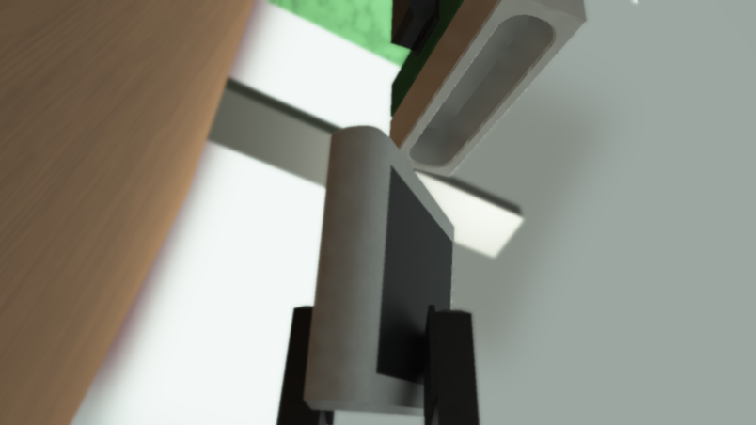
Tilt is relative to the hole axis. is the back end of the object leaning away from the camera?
yes
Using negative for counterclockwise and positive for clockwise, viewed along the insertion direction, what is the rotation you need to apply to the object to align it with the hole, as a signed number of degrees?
+39°
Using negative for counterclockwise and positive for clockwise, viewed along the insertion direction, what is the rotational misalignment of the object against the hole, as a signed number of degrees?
-39°
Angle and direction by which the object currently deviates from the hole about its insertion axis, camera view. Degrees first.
39° counterclockwise
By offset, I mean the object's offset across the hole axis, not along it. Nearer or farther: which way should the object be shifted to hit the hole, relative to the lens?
Farther
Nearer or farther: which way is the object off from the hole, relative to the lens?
Nearer
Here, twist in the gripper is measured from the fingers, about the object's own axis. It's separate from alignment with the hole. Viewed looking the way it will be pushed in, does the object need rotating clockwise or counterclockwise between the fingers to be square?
clockwise
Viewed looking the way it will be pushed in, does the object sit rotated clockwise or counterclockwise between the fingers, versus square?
counterclockwise
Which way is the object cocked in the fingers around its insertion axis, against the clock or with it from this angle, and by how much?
Against the clock, 20°
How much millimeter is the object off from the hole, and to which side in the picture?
13.2 mm to the left
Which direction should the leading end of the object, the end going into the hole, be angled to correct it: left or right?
left
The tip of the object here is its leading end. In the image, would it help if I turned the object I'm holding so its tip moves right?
No
